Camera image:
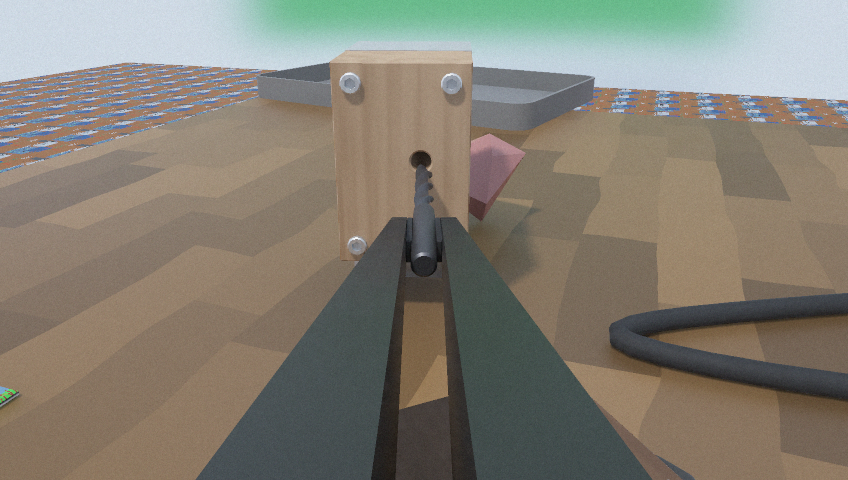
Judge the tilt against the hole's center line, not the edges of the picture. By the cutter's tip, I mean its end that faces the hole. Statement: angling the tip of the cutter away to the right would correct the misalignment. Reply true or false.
true

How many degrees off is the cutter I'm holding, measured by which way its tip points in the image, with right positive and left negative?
-2.4°

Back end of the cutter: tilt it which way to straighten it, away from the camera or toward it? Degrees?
Away from the camera, 3.2°

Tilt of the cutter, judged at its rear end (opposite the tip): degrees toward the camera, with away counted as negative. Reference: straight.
3.2°

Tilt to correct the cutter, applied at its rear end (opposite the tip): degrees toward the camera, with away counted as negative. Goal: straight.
-3.2°

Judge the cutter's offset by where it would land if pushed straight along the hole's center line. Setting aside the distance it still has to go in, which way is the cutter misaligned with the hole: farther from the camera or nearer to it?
Farther

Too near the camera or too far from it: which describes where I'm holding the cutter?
Too far from it.

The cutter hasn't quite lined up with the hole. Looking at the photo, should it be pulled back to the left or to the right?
It should be pulled back to the left.
